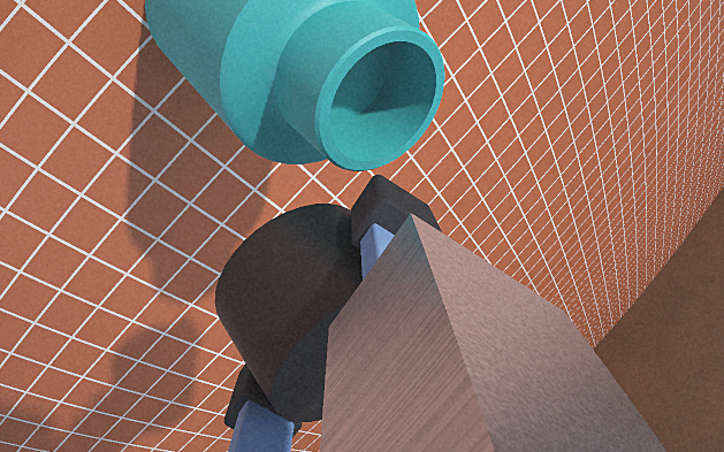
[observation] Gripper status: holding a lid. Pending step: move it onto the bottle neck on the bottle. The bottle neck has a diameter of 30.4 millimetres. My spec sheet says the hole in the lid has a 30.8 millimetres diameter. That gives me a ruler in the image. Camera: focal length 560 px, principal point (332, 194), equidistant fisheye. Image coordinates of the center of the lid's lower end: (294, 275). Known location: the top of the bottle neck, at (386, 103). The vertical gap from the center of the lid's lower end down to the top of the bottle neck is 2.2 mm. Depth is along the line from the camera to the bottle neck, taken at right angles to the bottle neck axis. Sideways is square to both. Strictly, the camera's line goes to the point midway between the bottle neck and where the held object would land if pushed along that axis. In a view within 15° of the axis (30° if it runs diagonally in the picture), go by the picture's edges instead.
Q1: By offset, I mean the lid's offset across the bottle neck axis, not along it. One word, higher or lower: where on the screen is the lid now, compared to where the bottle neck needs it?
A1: lower

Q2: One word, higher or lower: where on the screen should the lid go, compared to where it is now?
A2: higher

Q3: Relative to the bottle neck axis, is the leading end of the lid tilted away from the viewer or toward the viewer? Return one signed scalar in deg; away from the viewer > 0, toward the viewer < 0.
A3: 1

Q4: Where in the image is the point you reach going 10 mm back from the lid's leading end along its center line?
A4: (319, 307)

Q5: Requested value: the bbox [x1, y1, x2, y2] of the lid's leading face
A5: [214, 202, 366, 337]

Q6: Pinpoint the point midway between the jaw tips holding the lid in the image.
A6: (328, 298)

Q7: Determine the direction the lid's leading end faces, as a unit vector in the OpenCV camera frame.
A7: [-0.52, -0.53, 0.67]

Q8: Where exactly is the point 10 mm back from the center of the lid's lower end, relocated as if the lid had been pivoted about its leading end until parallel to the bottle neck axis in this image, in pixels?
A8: (320, 307)

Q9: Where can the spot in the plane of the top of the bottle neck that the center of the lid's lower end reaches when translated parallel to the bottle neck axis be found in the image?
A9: (289, 268)
